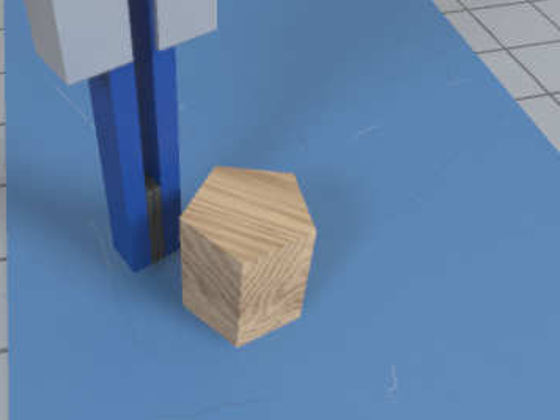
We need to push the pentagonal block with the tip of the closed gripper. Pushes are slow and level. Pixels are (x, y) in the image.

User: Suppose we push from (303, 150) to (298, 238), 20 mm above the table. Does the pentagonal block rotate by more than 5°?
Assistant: Yes.
